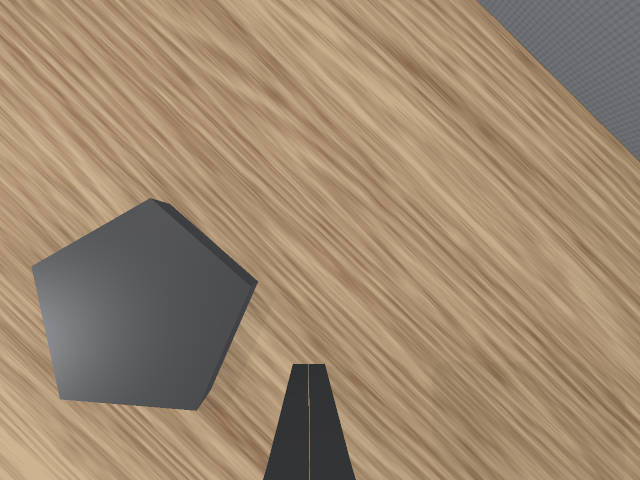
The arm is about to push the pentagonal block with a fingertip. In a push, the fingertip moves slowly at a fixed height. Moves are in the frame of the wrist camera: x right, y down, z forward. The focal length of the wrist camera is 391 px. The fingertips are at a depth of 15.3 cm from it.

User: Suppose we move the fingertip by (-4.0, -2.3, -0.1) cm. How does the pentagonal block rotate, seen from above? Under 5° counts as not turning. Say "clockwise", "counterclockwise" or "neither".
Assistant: counterclockwise
